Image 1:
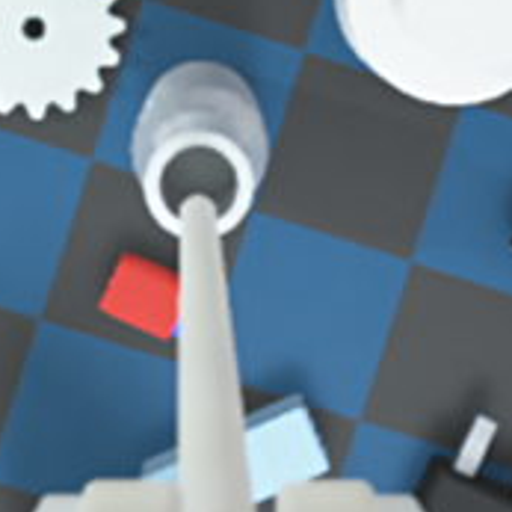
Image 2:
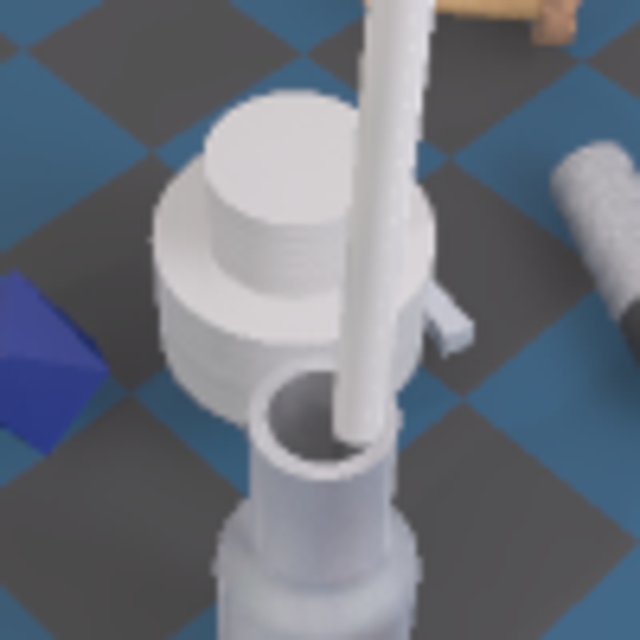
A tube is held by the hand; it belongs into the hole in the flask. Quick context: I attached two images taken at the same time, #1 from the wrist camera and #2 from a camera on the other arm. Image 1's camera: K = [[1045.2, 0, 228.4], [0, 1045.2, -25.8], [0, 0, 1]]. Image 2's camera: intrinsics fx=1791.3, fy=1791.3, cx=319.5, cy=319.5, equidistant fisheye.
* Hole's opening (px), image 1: (198, 185)
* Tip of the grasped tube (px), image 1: (198, 213)
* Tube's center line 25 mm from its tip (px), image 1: (200, 245)
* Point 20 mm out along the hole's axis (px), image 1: (198, 206)
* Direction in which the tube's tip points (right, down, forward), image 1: [-0.05, -0.02, 1.00]
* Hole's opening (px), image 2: (323, 416)
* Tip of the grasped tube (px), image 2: (356, 424)
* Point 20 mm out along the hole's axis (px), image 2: (327, 337)
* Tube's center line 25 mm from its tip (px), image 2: (367, 321)
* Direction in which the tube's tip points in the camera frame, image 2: [-0.05, 0.63, 0.77]
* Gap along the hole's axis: 1.9 mm
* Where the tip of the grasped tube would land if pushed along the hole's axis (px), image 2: (356, 431)
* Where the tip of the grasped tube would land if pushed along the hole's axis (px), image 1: (198, 211)
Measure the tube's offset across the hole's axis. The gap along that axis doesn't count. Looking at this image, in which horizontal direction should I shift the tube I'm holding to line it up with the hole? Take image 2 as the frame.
To the left.
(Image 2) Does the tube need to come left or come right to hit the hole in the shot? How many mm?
Left, 5.2 mm
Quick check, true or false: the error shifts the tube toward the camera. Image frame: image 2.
True
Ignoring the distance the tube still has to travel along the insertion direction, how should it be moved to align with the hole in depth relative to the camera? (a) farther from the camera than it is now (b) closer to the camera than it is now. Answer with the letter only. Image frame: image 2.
a
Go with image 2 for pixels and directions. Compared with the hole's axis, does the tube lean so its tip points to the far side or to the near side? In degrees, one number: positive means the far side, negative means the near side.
-1
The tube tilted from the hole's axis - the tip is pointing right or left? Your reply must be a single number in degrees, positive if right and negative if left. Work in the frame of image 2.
-1
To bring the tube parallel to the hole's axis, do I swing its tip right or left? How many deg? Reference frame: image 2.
Right, 1°
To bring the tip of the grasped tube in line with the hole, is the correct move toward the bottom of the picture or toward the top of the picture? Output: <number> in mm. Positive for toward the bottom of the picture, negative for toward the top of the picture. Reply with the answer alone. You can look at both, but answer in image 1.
-5.8
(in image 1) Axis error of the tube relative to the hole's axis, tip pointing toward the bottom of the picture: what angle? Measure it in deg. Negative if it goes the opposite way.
-1
